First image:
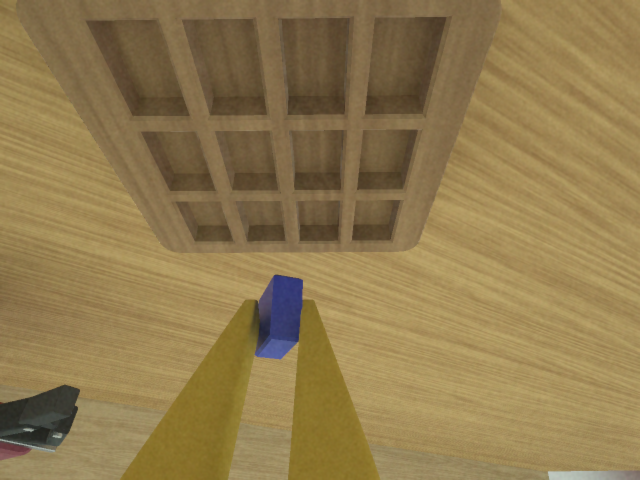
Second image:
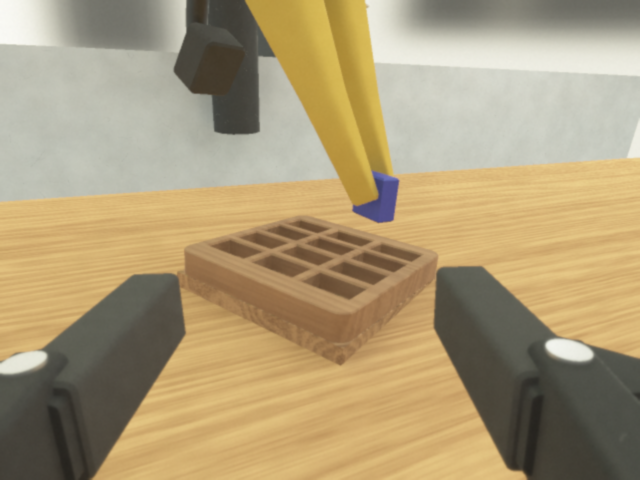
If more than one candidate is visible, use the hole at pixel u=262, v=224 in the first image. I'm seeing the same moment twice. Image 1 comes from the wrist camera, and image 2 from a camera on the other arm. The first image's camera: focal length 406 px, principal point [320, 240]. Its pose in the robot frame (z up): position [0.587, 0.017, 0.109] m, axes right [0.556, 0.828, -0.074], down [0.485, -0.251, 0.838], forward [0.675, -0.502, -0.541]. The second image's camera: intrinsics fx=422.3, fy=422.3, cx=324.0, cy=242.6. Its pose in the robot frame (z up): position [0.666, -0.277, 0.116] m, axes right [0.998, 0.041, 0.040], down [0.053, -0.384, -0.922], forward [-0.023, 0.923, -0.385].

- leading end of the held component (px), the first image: [280, 288]
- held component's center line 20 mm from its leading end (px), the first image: [276, 343]
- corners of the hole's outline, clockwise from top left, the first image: [234, 202], [279, 202], [285, 242], [246, 243]
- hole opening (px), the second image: [357, 271]
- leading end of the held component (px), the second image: [372, 217]
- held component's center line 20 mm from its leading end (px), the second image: [377, 178]
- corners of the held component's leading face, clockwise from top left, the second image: [354, 212], [366, 211], [390, 221], [378, 223]
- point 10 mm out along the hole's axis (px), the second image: [359, 253]
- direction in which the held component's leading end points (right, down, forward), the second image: [-0.08, 0.94, 0.33]
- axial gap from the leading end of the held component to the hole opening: 27.7 mm
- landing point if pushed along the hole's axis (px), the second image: [365, 267]
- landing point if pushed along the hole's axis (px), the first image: [283, 224]
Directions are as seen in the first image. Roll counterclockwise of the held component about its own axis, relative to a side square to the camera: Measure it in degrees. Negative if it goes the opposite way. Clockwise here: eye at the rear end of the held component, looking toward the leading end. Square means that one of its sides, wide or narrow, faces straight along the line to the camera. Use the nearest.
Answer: -14
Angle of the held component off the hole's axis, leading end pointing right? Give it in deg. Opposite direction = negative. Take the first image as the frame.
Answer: 0
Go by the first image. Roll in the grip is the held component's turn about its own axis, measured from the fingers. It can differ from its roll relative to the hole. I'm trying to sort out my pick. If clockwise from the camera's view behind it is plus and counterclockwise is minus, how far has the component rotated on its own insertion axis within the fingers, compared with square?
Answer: 21°
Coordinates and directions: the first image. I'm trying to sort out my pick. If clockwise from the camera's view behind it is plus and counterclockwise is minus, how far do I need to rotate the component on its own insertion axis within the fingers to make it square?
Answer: -21°
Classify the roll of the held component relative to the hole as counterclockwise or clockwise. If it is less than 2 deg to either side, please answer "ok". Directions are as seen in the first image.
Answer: clockwise
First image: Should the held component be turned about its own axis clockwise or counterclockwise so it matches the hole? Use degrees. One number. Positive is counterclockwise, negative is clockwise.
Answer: 21
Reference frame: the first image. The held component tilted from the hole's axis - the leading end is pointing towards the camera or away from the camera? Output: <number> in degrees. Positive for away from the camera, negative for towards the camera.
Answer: 0
